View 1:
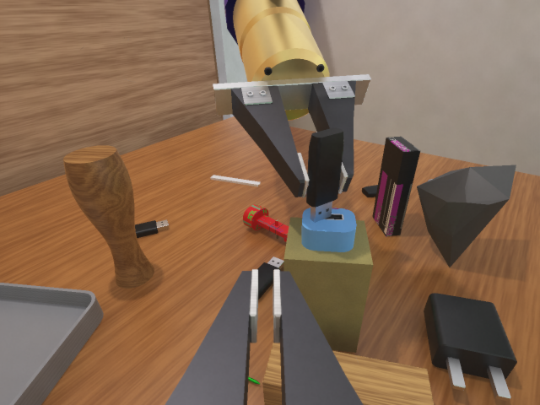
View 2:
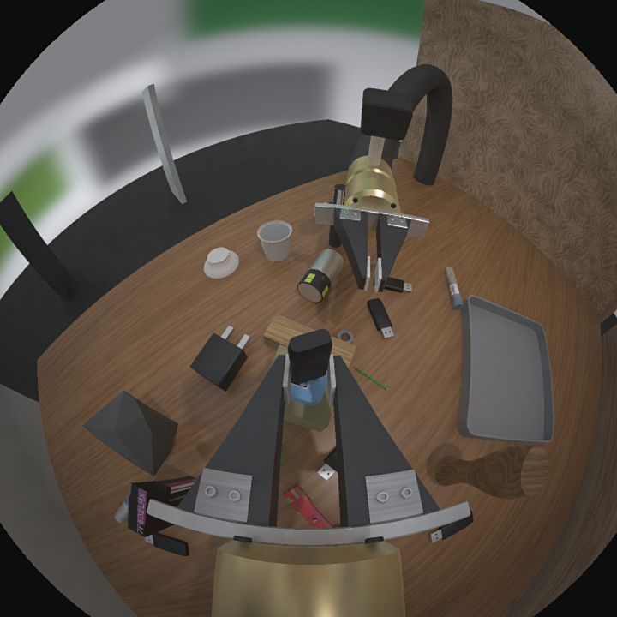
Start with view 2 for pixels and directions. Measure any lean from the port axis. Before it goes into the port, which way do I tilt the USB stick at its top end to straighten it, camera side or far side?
Camera side
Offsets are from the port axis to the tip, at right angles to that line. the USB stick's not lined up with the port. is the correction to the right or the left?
to the left
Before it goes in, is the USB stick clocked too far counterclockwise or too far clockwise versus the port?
counterclockwise
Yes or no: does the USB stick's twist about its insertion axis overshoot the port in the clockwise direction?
No
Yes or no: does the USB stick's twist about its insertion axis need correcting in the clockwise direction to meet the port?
Yes
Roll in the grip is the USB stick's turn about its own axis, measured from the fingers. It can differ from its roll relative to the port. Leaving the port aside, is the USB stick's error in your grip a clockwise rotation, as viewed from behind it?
No
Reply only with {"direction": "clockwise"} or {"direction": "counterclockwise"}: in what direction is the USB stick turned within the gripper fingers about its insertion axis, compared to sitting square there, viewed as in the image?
{"direction": "counterclockwise"}
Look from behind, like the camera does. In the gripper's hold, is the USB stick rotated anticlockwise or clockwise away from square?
It's rotated anticlockwise by 19 degrees.
